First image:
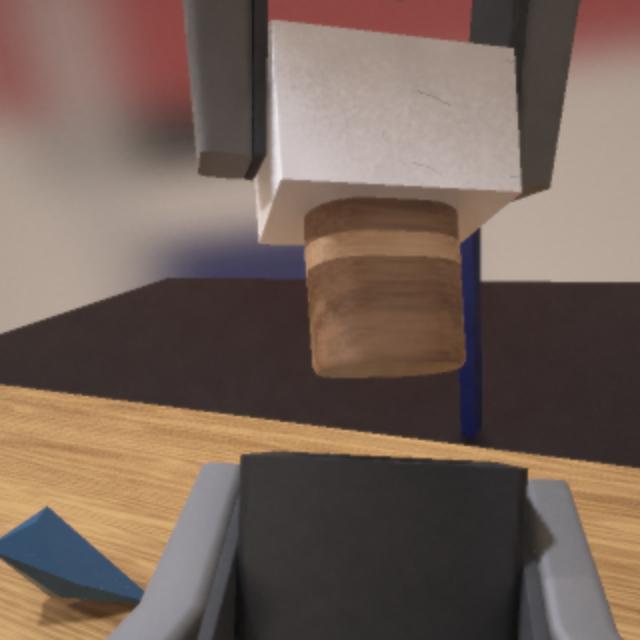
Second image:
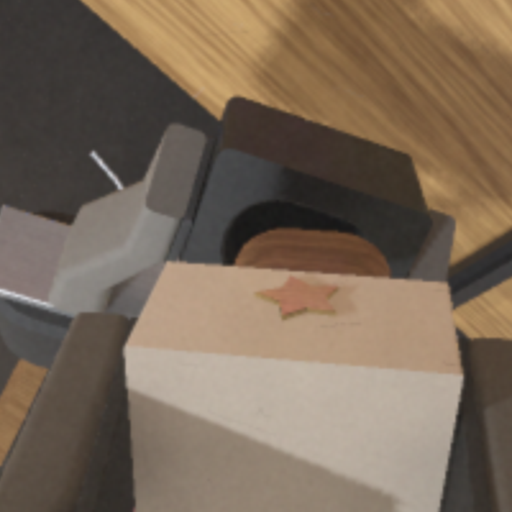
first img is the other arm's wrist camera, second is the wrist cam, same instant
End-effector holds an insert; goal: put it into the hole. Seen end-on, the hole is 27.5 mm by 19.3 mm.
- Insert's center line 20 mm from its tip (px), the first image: (382, 248)

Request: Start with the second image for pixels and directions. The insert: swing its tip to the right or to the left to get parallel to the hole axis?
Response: Left

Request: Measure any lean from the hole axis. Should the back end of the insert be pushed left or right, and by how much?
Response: Right, 5°
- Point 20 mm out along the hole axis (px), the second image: (300, 318)

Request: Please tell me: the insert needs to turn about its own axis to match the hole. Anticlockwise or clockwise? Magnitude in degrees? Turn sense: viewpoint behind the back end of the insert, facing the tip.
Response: 18 deg clockwise

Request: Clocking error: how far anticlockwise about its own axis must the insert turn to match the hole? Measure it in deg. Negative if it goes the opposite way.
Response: -18
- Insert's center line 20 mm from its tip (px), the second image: (302, 339)
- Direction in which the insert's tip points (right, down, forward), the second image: [0.13, -0.51, 0.85]
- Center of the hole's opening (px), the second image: (299, 257)

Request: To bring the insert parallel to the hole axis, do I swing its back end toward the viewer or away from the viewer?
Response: Away

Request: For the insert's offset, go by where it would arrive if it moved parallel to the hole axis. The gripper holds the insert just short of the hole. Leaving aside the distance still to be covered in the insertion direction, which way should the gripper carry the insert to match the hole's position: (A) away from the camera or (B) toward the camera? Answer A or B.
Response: A

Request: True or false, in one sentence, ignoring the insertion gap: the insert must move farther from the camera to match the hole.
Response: True, it must move farther from the camera.
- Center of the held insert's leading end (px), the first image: (390, 370)
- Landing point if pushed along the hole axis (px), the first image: (385, 457)
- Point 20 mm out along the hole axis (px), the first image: (390, 331)
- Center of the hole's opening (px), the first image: (384, 458)

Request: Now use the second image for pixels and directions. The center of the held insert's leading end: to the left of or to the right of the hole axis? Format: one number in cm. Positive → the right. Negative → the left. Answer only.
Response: 0.21

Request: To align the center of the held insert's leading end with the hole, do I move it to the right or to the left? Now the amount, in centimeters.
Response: 0.21 cm left
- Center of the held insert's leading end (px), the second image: (312, 276)
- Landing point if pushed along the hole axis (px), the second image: (309, 235)

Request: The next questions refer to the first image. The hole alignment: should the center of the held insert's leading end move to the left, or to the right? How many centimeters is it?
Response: 0.03 cm left
